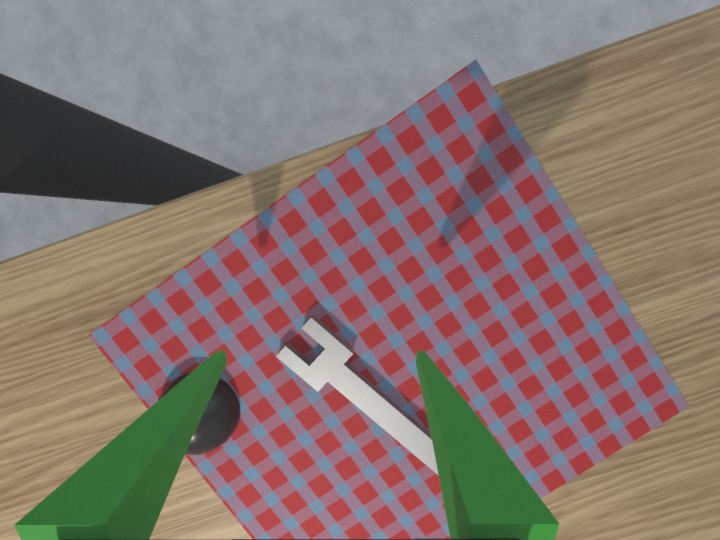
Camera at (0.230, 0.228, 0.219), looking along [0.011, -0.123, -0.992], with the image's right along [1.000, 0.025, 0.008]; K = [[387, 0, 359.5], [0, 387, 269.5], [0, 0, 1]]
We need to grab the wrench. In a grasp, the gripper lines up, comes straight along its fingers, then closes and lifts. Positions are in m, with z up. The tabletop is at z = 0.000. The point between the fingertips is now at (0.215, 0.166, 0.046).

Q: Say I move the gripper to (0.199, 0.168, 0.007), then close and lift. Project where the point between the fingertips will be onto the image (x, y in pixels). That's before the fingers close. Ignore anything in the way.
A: (299, 329)

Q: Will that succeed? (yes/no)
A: no

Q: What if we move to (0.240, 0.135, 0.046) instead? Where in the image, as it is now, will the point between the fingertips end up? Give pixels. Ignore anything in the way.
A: (374, 420)

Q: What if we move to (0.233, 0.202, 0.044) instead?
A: (362, 280)

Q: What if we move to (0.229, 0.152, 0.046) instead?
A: (351, 385)

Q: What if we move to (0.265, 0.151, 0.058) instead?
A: (431, 400)
